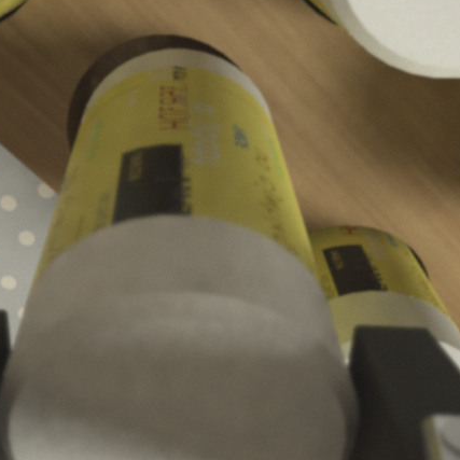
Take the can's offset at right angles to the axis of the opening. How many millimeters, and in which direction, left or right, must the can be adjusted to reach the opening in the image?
3.0 mm, left
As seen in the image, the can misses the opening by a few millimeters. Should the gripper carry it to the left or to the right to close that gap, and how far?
To the left, 3.0 mm
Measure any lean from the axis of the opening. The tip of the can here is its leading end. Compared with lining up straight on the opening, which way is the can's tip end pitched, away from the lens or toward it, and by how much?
Toward the lens, 6°
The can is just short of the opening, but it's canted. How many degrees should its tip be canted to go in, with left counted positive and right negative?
-2°
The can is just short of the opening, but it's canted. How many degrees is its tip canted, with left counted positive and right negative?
+2°
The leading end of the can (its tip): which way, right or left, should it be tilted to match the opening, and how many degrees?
Right, 2°
